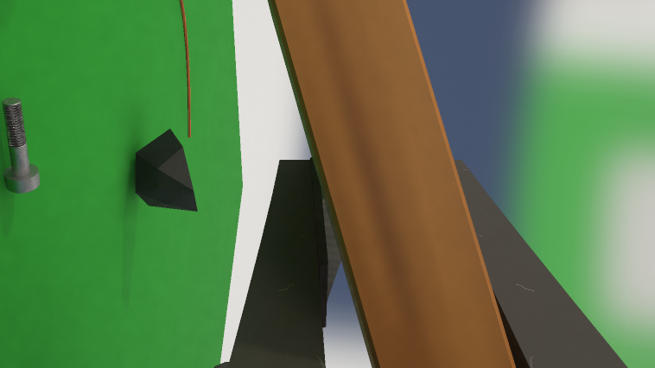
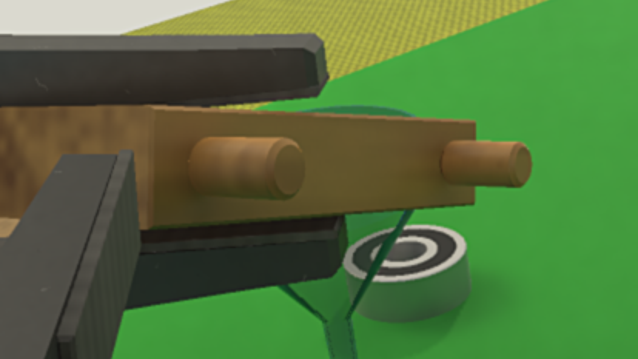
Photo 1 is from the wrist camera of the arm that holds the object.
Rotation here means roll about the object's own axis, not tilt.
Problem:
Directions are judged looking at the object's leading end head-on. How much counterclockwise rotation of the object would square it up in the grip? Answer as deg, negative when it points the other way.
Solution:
16
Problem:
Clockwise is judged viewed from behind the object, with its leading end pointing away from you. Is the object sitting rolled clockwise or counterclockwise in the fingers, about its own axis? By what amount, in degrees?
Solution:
counterclockwise, 16°
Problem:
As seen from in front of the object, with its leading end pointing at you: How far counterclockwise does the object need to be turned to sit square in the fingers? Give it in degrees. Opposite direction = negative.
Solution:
16
